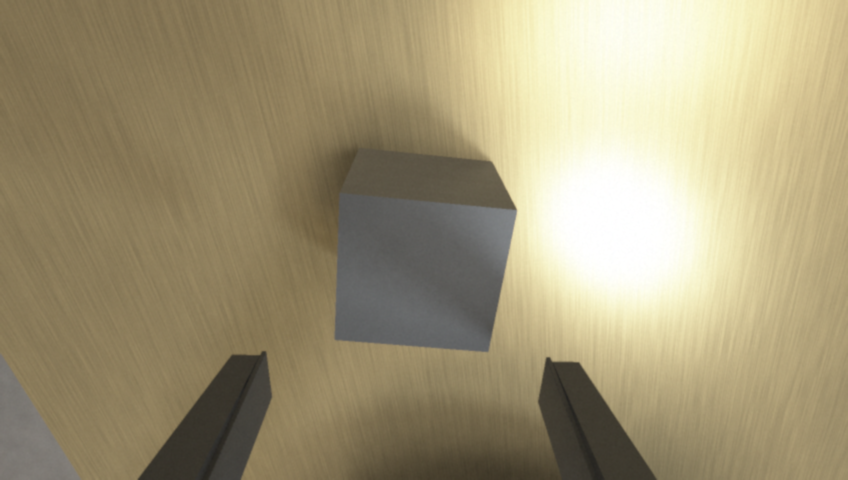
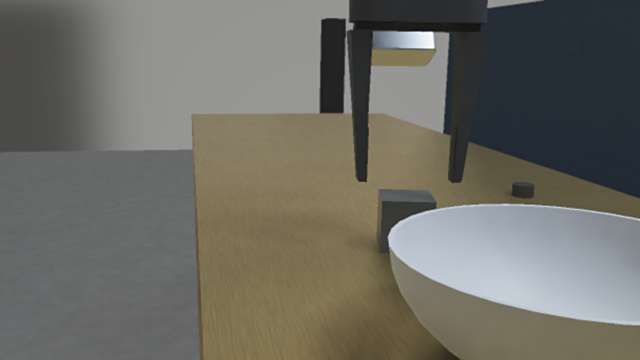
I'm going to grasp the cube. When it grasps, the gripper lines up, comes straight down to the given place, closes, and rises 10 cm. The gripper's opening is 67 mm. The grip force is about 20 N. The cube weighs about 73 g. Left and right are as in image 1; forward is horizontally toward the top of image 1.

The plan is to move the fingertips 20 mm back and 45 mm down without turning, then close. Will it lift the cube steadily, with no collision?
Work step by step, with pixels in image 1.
Open fingertips: (314, 329) and (506, 334)
Their height above the table: 14 mm
Way in: clear.
Between the pads: nothing. They close 8 mm to the side of it.
Answer: No.

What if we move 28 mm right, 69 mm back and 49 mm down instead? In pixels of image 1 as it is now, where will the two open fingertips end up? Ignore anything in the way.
(399, 423) and (564, 426)
